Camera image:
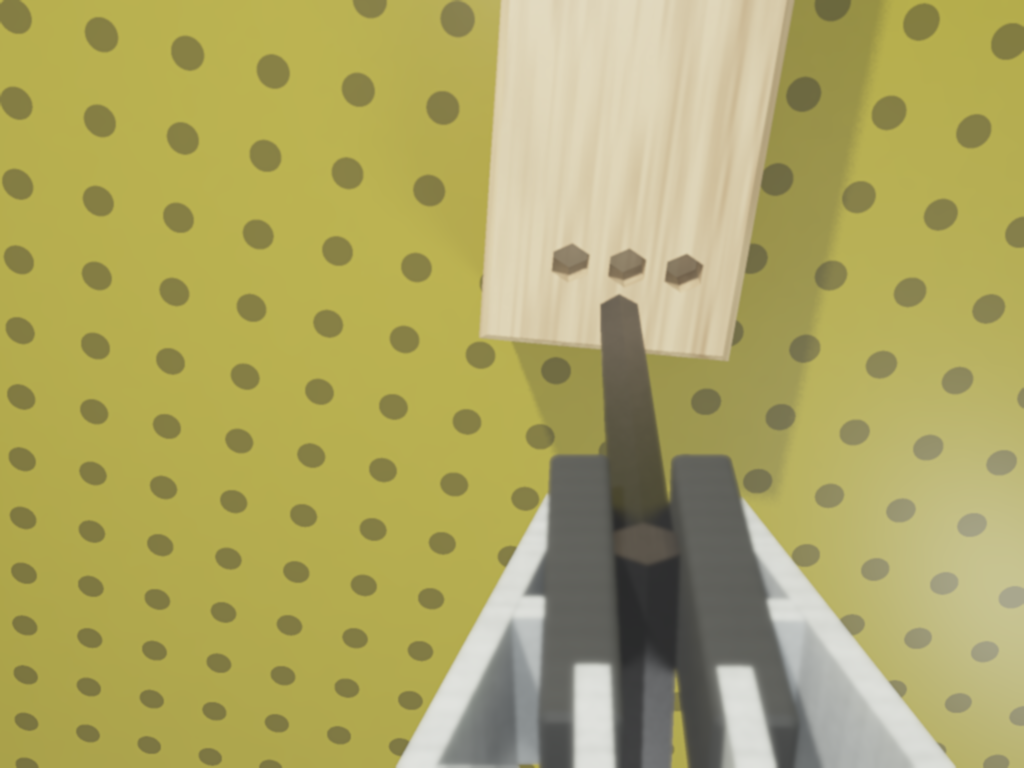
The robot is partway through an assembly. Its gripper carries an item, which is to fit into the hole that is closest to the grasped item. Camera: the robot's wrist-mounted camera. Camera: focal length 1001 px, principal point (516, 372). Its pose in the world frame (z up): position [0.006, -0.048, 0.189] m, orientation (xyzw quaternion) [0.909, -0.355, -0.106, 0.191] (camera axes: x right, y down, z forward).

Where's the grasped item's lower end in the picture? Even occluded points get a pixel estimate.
(618, 313)

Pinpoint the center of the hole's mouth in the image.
(627, 268)

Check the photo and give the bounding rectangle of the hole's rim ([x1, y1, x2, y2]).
[608, 249, 646, 286]

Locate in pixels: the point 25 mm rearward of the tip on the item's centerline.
(624, 375)

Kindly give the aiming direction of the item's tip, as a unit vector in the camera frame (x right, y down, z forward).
[0.06, -0.39, 0.92]

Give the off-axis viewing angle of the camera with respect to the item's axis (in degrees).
19 degrees

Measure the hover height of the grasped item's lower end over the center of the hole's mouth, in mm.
16.6 mm

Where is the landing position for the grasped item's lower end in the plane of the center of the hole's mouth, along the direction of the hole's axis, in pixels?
(615, 277)

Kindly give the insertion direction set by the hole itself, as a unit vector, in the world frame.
[0.00, 0.00, -1.00]

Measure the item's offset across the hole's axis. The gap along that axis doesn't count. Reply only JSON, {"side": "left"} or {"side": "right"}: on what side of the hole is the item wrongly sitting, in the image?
{"side": "left"}

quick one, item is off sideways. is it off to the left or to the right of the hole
to the left

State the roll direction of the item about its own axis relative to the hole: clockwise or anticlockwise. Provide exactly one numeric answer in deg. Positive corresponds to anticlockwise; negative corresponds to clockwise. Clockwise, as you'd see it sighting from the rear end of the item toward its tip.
6

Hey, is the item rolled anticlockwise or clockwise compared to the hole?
Anticlockwise

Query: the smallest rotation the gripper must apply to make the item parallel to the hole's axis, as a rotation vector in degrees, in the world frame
[2, -1, 0]

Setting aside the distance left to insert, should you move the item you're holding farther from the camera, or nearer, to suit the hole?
Nearer

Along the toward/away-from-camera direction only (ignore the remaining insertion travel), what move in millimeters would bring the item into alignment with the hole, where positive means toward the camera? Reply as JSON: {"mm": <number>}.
{"mm": 1.4}
